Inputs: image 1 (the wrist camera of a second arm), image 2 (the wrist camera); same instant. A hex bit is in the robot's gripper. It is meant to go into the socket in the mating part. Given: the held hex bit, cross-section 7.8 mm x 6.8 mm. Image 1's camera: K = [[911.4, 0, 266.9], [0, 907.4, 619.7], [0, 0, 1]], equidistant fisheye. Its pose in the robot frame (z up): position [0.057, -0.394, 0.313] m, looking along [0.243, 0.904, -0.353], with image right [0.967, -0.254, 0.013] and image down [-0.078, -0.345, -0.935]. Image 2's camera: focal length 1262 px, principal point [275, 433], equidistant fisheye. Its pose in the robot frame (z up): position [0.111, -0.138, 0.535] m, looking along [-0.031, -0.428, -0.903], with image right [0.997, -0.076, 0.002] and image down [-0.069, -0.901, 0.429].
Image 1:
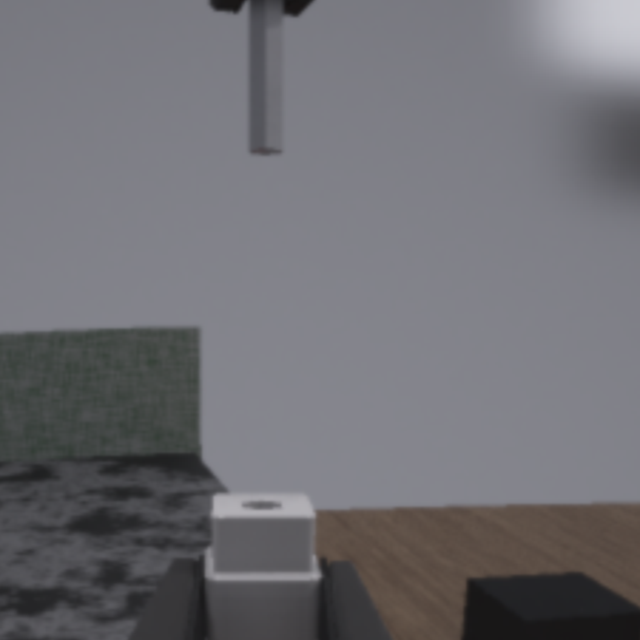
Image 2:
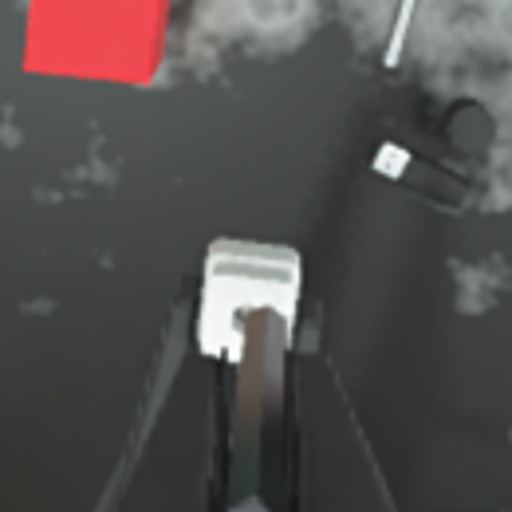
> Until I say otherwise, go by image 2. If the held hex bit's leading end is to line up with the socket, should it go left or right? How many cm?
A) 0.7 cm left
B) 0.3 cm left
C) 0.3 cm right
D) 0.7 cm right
B
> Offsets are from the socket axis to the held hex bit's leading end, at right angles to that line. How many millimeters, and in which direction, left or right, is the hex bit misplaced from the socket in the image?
3 mm, right
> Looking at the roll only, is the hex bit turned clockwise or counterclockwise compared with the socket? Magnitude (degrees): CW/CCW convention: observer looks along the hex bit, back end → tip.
Unclear from this view: somewhere between 19° clockwise and 9° counterclockwise. A closer look or another angle would help.
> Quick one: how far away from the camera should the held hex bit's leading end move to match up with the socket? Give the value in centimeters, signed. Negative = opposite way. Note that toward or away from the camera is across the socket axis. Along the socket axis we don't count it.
+2.4
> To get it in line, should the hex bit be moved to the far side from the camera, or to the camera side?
To the far side from the camera, 24 mm.
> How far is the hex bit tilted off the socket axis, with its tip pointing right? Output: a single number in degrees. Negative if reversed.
+1
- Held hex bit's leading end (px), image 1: [265, 153]
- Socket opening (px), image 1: [262, 505]
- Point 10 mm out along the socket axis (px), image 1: [262, 452]
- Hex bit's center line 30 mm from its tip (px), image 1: [265, 17]
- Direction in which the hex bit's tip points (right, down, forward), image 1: [0.00, 0.93, 0.38]
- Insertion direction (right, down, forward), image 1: [-0.01, 0.94, 0.34]
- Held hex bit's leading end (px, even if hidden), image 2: [265, 324]
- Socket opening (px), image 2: [247, 320]
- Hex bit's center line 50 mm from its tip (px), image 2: [255, 470]
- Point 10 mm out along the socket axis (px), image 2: [246, 336]
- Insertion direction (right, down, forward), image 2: [0.00, -0.42, 0.91]
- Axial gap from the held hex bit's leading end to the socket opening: 6.9 cm
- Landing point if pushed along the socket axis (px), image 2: [266, 215]
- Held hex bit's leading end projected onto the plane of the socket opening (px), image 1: [262, 479]
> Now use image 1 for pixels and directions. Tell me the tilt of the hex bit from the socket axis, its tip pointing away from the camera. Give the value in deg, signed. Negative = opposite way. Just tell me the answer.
+2
